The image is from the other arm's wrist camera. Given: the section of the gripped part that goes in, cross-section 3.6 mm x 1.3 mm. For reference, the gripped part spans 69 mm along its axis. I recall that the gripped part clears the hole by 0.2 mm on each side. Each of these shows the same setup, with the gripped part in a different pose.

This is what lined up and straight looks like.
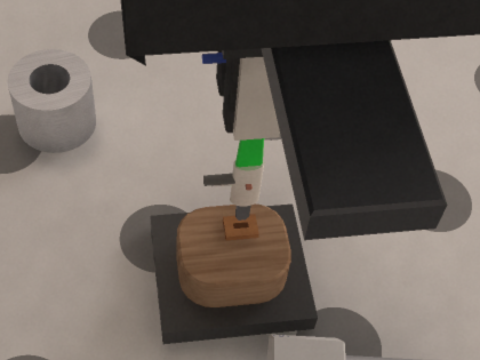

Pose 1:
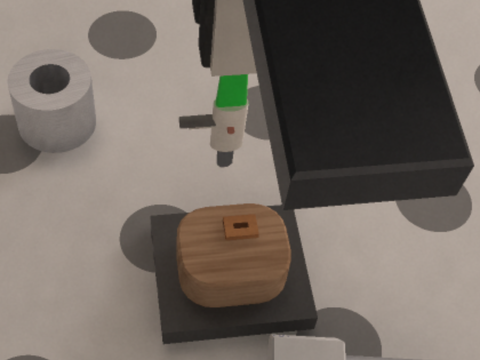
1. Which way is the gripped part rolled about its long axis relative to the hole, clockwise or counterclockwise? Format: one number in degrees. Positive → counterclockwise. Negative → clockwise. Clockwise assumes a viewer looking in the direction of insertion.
0.0
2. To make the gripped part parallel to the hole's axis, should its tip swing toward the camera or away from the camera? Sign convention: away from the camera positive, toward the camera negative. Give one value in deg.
-4.3
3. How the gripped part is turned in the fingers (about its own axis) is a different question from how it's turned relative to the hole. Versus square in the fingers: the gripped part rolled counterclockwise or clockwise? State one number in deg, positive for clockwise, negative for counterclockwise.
0.0
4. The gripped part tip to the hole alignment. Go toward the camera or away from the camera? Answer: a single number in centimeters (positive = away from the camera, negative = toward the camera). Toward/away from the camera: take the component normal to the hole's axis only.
0.4
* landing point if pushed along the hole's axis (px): (217, 234)
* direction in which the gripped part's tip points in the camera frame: [-0.05, 0.48, 0.87]

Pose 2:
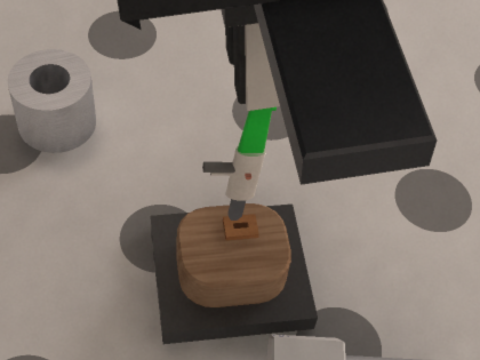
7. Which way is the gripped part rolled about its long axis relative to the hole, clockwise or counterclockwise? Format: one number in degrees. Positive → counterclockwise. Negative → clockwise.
-0.1
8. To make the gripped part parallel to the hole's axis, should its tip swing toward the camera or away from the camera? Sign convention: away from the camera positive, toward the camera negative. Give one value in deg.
10.7
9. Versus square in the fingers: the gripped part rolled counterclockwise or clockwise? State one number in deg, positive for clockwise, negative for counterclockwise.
2.0
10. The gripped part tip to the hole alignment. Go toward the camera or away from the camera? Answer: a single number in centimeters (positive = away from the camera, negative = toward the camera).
0.2
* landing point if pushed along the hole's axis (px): (232, 230)
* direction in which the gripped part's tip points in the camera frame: [-0.15, 0.68, 0.72]

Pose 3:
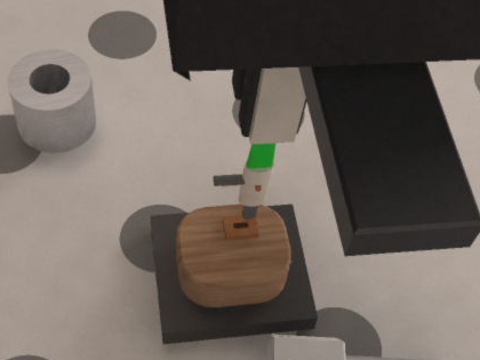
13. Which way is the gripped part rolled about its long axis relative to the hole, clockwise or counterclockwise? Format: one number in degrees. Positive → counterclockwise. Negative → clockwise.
0.0
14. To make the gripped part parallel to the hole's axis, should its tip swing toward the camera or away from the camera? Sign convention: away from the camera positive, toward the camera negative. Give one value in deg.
-0.7
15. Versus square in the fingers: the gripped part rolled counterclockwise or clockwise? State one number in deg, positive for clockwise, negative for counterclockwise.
0.0
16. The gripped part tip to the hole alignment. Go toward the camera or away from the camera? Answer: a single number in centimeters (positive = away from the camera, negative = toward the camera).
-0.2
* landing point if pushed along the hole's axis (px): (247, 220)
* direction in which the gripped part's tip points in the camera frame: [-0.08, 0.53, 0.84]

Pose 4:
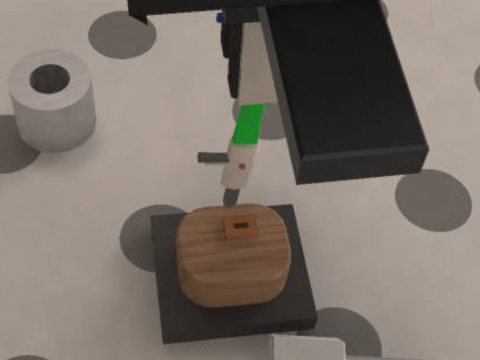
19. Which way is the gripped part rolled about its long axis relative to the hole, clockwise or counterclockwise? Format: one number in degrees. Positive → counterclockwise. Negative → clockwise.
0.0
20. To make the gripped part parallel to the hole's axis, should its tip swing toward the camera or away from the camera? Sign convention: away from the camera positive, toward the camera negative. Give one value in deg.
7.5
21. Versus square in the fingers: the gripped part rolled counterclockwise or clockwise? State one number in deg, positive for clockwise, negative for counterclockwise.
0.5
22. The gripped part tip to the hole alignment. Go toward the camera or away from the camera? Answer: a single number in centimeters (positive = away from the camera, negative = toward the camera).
-0.4
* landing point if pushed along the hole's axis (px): (227, 212)
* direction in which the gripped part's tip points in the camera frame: [-0.15, 0.64, 0.76]

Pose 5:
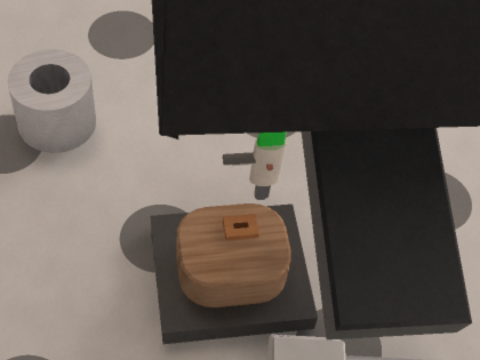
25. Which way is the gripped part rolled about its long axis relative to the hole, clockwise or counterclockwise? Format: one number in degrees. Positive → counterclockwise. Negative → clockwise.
-1.2
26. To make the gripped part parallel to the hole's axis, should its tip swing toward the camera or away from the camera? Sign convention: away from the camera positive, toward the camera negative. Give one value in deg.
-2.6
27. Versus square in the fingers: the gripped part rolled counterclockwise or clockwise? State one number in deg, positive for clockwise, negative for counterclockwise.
-1.4
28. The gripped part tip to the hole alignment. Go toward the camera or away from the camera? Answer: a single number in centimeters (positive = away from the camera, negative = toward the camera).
-0.1
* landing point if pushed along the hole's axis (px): (256, 224)
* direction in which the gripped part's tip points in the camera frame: [-0.05, 0.51, 0.86]

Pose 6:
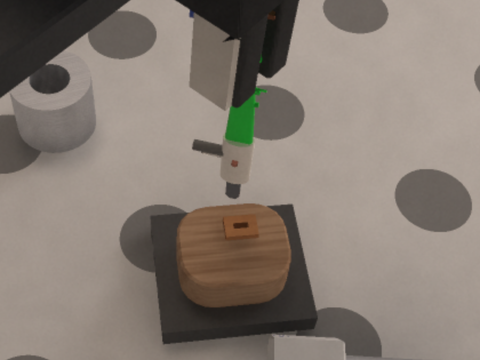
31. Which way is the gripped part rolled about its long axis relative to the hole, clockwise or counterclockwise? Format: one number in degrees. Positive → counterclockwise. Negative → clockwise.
-20.6
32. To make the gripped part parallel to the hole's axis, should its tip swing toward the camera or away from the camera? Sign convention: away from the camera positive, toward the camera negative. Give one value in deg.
-1.2
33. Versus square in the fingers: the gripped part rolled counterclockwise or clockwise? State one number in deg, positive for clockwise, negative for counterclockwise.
-26.1
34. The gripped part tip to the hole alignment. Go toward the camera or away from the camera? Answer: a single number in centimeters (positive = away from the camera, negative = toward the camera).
-0.1
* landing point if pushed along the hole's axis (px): (229, 222)
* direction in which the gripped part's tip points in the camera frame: [-0.05, 0.53, 0.85]

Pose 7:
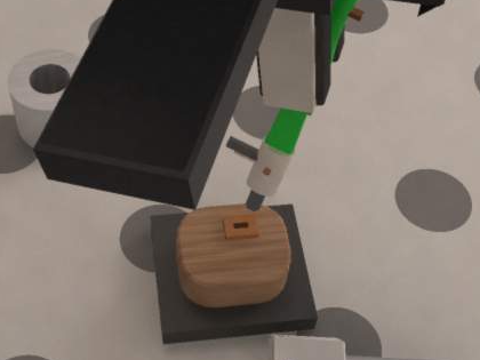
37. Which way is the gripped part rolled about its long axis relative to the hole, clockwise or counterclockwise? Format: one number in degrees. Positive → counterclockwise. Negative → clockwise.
-31.2
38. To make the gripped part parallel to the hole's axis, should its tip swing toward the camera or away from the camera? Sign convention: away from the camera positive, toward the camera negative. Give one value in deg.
1.8
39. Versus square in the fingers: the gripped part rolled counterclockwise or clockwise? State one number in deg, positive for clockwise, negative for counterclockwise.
6.8
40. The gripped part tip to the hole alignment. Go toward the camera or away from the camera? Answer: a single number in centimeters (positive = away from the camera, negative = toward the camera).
0.9
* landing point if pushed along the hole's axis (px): (244, 256)
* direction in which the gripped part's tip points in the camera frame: [-0.21, 0.54, 0.81]
